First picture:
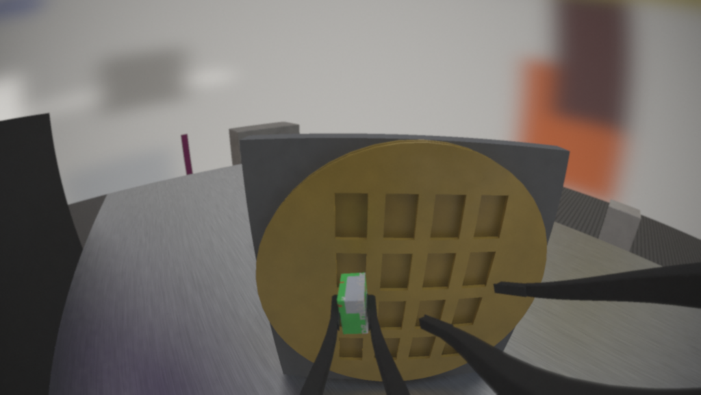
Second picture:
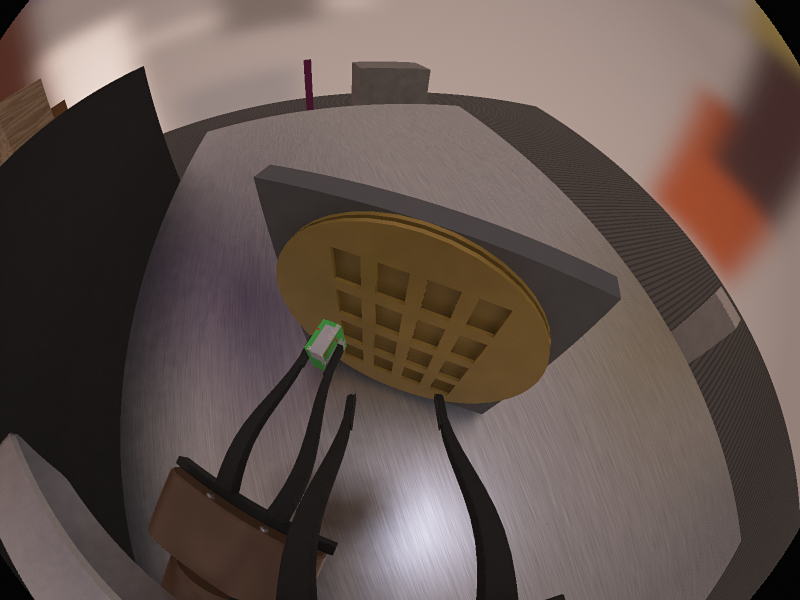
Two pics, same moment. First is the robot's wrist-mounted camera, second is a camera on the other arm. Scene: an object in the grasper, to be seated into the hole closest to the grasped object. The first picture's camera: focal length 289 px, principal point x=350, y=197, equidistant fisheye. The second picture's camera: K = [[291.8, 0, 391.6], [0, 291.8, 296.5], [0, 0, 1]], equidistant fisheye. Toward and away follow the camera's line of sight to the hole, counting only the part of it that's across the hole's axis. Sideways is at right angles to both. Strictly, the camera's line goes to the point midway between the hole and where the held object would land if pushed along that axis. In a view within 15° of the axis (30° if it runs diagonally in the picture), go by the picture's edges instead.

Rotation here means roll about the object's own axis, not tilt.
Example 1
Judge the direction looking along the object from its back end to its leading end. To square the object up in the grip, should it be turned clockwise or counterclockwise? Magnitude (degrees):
clockwise, 6°

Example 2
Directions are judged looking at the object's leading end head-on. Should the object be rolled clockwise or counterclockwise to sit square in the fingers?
counterclockwise

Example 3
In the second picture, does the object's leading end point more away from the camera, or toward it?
away

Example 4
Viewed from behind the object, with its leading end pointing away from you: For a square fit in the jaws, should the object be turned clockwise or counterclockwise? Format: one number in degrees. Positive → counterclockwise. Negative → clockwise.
-6
